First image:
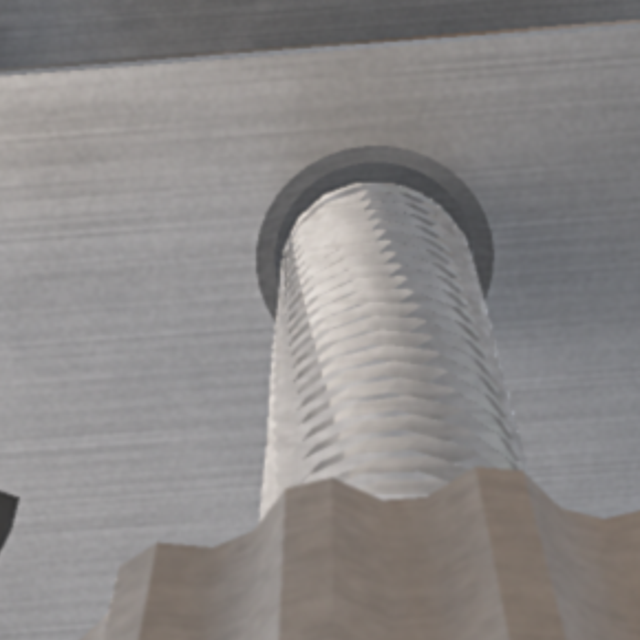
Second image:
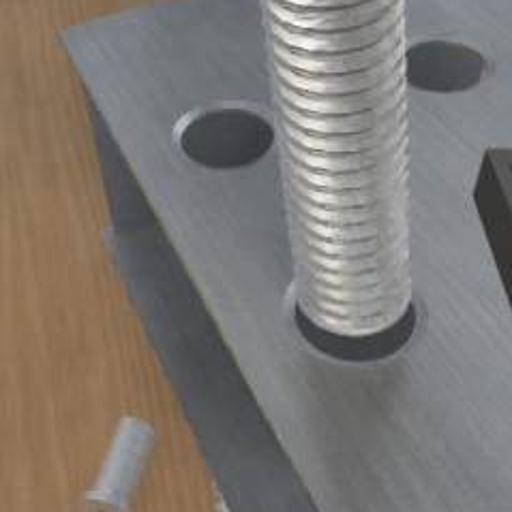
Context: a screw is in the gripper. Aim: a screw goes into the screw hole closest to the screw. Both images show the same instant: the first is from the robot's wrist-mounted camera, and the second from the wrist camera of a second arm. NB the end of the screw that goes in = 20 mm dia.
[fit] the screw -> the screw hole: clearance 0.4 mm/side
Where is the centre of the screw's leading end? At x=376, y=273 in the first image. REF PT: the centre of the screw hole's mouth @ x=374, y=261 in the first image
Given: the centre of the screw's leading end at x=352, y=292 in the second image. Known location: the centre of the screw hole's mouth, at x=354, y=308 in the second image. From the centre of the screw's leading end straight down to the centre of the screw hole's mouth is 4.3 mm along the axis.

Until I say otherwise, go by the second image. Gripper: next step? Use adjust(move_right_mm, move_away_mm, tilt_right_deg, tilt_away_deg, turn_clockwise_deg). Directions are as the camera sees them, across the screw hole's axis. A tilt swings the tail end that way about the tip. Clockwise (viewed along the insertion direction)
adjust(0.2, 0.1, 2, 1, 0)
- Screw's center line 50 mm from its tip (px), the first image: x=393, y=465
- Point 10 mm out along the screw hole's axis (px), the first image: x=378, y=294
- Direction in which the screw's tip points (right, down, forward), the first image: [0.00, -0.34, 0.94]
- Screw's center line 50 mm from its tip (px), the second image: x=335, y=59
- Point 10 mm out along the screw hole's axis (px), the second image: x=353, y=268
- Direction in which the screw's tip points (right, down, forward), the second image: [0.16, 0.83, 0.54]
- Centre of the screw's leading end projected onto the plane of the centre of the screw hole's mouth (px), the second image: x=353, y=309
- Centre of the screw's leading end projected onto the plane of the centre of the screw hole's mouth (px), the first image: x=374, y=259
